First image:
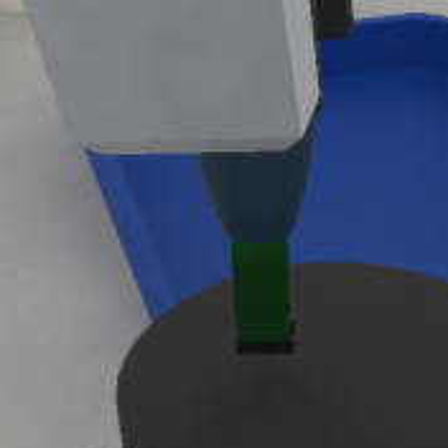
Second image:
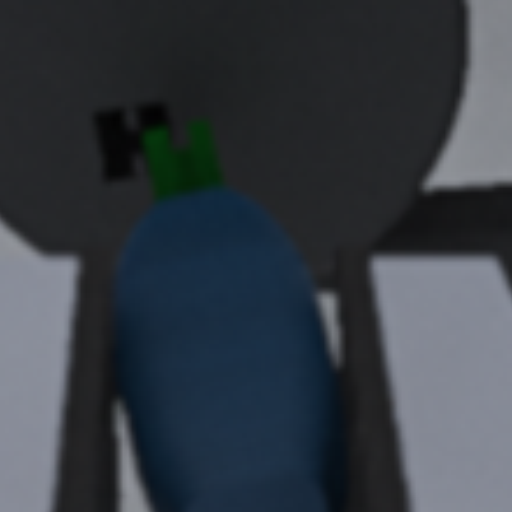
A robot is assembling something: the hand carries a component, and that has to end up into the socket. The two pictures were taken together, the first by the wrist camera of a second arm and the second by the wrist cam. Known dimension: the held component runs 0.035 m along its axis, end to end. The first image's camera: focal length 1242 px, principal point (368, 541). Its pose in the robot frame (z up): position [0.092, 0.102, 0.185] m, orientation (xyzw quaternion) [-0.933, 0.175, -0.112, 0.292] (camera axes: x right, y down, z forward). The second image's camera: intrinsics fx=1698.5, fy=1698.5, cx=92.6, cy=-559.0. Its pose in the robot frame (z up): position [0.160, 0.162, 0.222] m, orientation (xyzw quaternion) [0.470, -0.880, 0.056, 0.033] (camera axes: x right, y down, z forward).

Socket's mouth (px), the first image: (265, 336)
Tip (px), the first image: (264, 326)
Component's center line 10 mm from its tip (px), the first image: (258, 218)
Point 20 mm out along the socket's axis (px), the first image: (257, 104)
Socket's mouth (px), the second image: (136, 143)
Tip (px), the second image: (183, 156)
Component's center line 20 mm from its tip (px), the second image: (218, 335)
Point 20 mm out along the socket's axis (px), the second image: (125, 316)
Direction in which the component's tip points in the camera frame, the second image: [-0.04, -0.03, 1.00]
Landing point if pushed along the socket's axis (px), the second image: (183, 133)
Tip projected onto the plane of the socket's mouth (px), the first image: (265, 358)
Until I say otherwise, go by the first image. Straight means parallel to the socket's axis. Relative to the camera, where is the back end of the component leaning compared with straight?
Toward the camera
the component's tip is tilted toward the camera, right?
no
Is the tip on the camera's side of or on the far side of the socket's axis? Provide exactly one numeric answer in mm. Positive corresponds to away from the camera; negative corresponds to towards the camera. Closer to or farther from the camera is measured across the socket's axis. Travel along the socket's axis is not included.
-3
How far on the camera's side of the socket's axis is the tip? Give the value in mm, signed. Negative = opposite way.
3
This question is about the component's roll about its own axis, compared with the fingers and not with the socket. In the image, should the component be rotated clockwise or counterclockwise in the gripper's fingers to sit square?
clockwise
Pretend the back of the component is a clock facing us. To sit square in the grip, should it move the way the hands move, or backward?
It should move the way the hands move, 10°.
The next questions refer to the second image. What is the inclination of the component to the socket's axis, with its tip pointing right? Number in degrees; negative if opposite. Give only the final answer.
-5
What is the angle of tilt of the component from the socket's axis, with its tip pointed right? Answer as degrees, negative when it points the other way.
-5
